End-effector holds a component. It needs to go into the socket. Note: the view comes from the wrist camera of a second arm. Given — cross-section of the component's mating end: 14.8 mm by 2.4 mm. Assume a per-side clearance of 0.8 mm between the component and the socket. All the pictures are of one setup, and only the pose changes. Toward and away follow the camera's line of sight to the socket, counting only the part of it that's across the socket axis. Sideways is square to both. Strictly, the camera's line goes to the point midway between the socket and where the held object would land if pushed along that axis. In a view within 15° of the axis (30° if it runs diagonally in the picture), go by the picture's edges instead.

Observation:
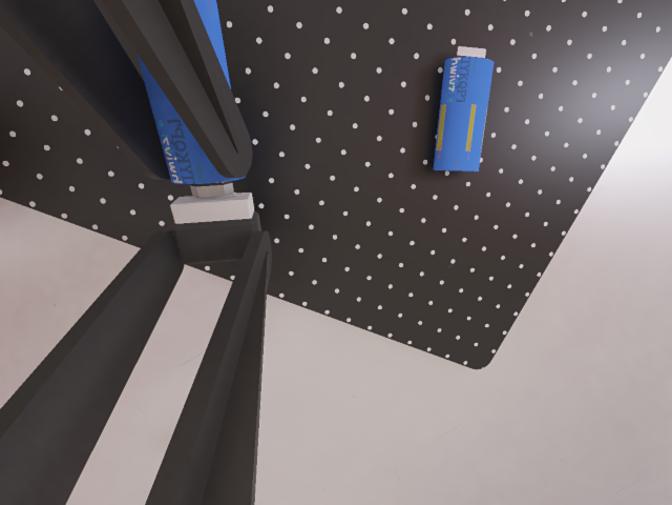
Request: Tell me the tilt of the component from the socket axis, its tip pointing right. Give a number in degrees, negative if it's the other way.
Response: 0.2
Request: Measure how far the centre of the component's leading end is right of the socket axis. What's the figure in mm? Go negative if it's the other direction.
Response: 0.3
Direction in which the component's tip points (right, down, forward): [0.03, 0.89, 0.45]
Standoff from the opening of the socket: 0.8 mm

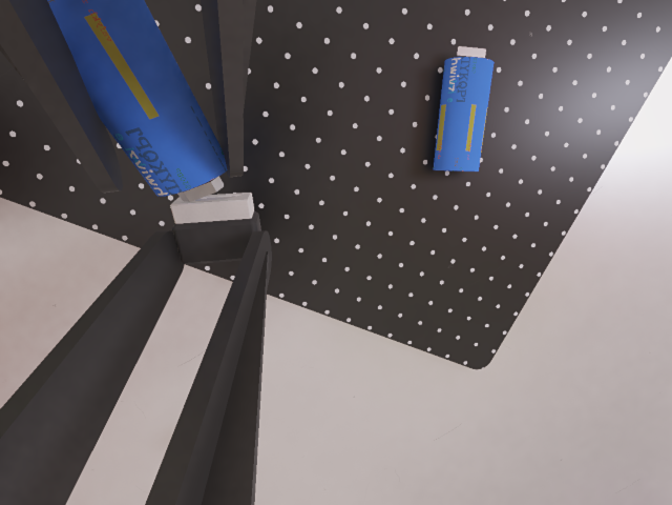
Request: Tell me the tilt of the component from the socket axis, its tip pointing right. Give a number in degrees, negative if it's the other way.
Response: 17.8
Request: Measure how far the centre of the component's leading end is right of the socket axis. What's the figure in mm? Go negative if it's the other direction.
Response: -2.7
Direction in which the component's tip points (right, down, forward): [0.25, 0.72, 0.64]
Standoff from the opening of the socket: 3.5 mm

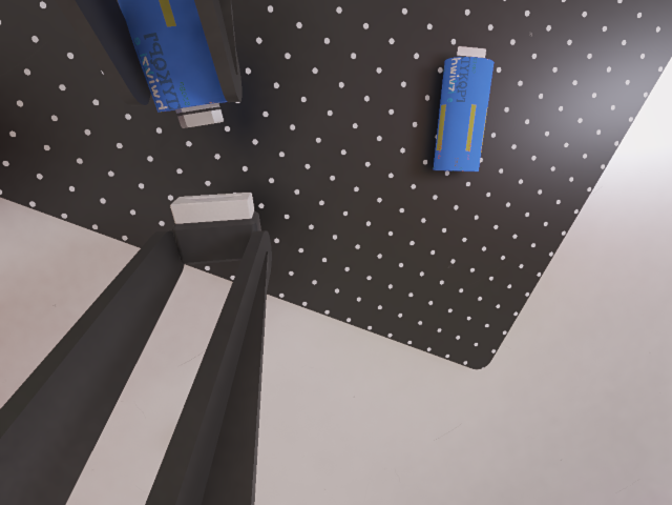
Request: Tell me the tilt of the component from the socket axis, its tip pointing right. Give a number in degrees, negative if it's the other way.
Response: 5.7
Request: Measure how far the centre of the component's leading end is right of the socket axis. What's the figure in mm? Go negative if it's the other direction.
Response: 1.6
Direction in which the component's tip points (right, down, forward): [0.14, 0.89, 0.44]
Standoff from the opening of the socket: 24.3 mm

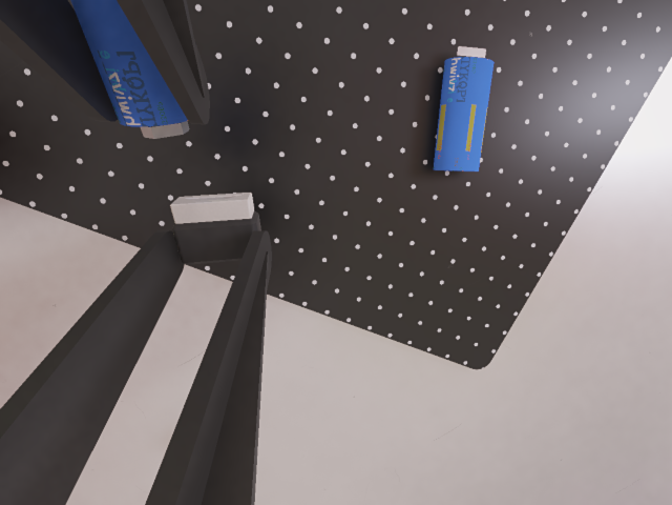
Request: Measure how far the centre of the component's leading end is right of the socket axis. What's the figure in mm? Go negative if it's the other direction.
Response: -9.4
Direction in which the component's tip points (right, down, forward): [-0.08, 0.72, 0.69]
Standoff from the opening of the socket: 21.6 mm

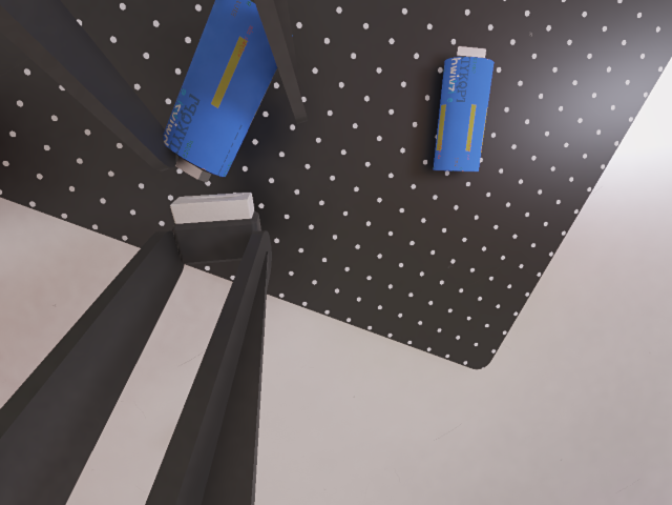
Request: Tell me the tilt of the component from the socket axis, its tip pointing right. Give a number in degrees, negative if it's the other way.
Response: -32.5
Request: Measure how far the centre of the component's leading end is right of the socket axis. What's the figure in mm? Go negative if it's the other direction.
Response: -6.3
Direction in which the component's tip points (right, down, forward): [-0.52, 0.80, 0.30]
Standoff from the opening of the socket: 7.9 mm

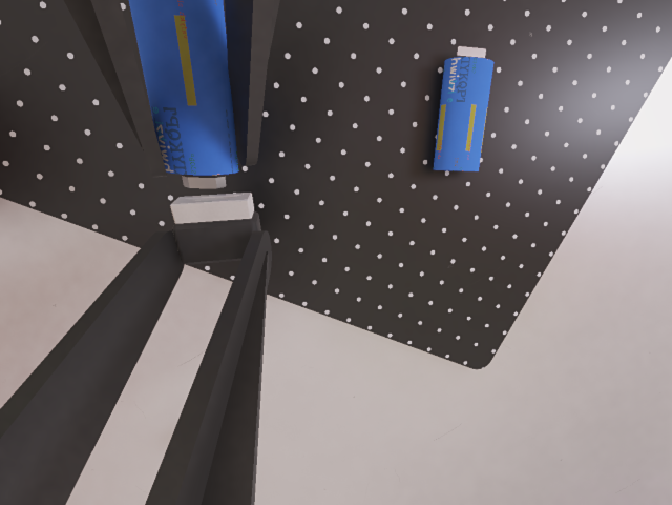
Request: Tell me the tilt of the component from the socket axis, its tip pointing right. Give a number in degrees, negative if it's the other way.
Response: -4.1
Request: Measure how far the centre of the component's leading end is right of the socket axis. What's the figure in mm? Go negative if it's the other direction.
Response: -2.0
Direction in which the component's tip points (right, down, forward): [-0.05, 0.89, 0.44]
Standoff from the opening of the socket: 3.9 mm

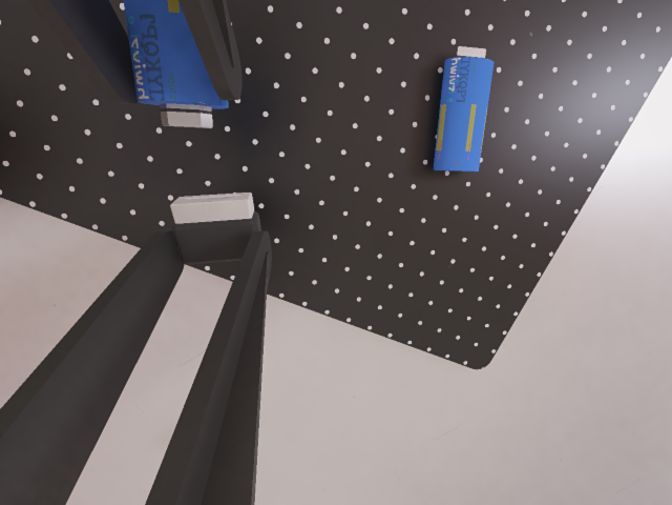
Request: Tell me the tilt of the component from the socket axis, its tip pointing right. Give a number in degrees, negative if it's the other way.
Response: -7.2
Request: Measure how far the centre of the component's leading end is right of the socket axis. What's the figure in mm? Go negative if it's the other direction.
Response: -3.1
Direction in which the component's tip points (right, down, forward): [-0.04, 0.95, 0.30]
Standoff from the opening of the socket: 24.9 mm

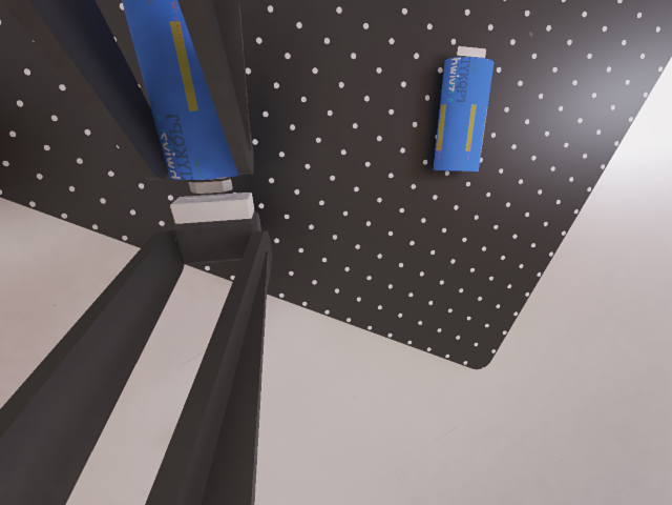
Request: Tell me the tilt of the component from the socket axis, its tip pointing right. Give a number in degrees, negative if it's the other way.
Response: 0.0
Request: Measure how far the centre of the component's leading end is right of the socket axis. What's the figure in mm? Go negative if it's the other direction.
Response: 0.0
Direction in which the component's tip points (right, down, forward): [0.03, 0.89, 0.45]
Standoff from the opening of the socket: 2.2 mm
